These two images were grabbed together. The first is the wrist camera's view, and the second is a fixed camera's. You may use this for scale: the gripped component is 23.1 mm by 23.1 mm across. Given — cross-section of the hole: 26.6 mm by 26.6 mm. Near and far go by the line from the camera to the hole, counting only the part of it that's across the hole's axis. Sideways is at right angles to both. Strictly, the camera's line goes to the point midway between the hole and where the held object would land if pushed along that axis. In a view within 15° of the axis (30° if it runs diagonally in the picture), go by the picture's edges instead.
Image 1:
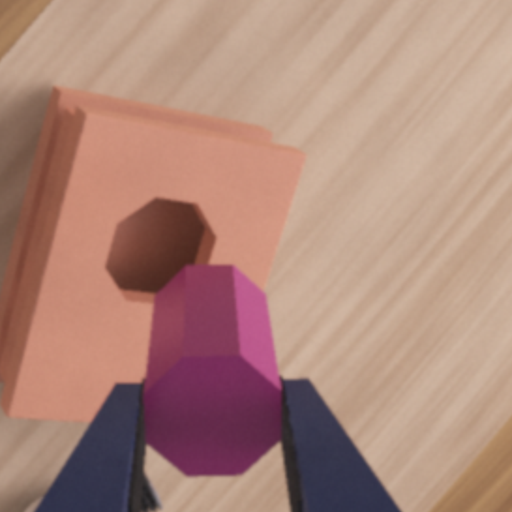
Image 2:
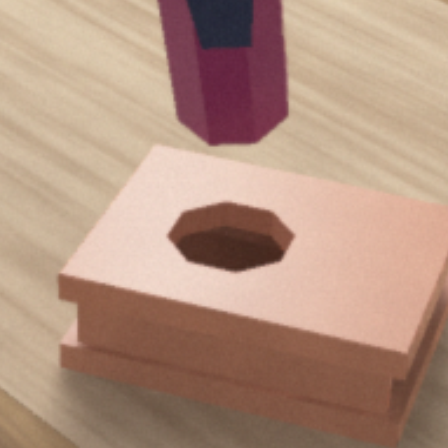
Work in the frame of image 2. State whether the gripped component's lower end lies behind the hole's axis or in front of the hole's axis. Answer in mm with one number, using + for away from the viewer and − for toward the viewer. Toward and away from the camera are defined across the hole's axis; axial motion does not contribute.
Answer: -3.6

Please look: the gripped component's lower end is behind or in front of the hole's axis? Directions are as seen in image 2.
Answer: in front

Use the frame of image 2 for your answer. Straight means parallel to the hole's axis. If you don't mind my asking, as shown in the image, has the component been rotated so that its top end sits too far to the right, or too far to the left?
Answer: Its top end sits 6° too far to the left.

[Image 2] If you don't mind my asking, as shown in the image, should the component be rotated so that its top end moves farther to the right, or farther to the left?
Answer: Its top end should move 6° farther to the right.

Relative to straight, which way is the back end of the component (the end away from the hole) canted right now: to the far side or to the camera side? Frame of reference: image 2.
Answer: Camera side

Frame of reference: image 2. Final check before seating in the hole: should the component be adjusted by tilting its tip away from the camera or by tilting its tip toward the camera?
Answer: It should be adjusted by tilting its tip 24° toward the camera.
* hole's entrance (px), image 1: (161,252)
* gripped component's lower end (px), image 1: (210,316)
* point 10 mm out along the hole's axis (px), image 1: (178,269)
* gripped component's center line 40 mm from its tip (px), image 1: (212,402)
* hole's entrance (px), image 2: (231,235)
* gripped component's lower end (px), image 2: (233,99)
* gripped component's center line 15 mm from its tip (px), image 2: (227,53)
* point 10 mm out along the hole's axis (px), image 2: (233,197)
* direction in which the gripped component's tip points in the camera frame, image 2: [0.05, 0.50, 0.87]
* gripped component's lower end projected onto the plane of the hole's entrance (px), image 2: (226,244)
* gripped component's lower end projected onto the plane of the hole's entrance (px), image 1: (147,250)

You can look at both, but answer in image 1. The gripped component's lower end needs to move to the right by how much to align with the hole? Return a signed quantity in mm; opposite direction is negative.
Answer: 2.2

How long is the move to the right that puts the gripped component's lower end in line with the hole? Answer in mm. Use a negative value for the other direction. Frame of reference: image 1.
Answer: 2.2
